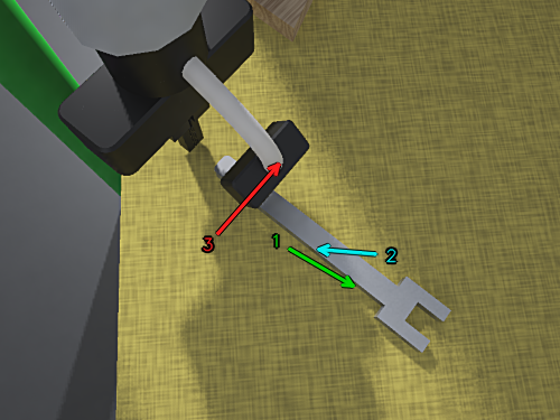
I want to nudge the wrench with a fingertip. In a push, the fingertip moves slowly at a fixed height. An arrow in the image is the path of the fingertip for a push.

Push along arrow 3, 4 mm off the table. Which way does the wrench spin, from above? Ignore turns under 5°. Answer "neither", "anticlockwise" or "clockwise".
clockwise
